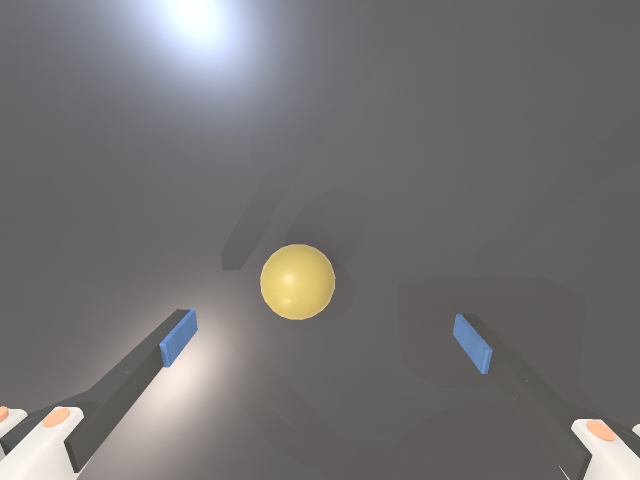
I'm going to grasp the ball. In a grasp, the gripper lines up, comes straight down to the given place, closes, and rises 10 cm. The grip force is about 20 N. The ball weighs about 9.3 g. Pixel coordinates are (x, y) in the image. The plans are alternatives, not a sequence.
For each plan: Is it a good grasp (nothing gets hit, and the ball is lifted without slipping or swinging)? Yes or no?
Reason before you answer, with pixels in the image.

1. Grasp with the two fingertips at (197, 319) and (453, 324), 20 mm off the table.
Way in: clear.
The fingers overlap it by 6 mm from their tips.
They only catch its edge, so the first finger pushes it aside.
Answer: No

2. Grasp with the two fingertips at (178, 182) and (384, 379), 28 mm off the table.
Way in: clear.
The fingers overlap it by 3 mm from their tips.
They meet a corner or a slope.
That's too steep for friction to hold.
Answer: No

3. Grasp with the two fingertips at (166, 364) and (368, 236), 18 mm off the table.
Way in: clear.
The fingers overlap it by 13 mm from their tips.
Width at the pads: 29 mm
Once gripped, the pads press on it about 10° from head-on.
Weight: about 9.3 g
Center of mass: (298, 281), 1 mm horizontally from the middle of where it's gripped
The pads can hold that.
Answer: Yes

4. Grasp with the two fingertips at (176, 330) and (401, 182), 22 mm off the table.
Way in: clear.
The fingers overlap it by 7 mm from their tips.
They meet a corner or a slope.
That's too steep for friction to hold.
Answer: No

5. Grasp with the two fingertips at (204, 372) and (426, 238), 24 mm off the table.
Way in: clear.
The fingers overlap it by 6 mm from their tips.
They meet a corner or a slope.
That's too steep for friction to hold.
Answer: No
